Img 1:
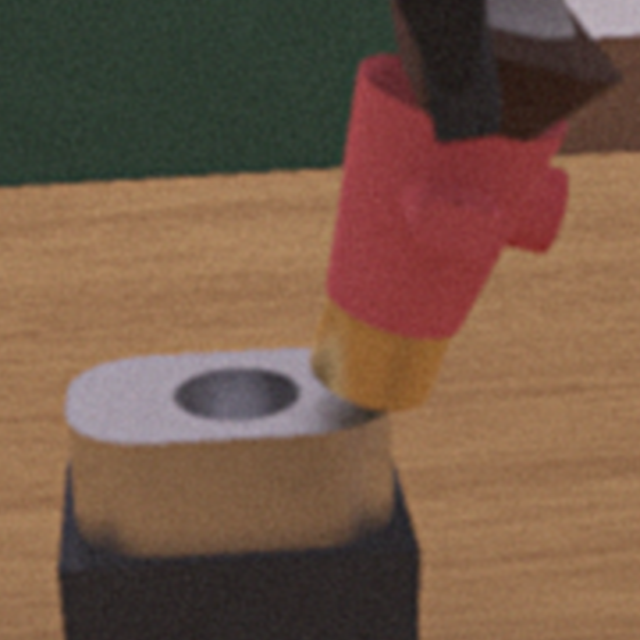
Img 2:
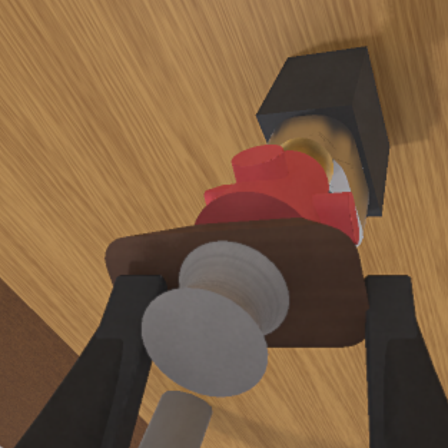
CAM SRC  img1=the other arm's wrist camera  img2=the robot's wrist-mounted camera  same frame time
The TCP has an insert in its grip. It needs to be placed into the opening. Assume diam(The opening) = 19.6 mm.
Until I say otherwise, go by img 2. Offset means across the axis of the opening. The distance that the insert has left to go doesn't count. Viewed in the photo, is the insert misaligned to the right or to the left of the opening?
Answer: Left
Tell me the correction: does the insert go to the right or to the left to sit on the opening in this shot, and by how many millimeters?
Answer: To the right, 6.0 millimeters
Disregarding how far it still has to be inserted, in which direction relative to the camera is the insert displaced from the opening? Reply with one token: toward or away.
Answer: toward
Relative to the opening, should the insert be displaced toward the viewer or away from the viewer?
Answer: Away from the viewer
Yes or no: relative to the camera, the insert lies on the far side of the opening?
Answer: No
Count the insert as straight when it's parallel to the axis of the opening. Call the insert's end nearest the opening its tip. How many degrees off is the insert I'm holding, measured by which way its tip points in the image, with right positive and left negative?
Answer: 4.5°
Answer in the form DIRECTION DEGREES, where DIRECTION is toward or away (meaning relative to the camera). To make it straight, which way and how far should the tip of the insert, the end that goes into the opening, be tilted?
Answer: toward 16.3
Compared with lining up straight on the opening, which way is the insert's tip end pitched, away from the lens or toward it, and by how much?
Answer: Away from the lens, 16.3°
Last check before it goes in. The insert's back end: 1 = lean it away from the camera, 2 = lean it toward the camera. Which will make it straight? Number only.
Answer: 1
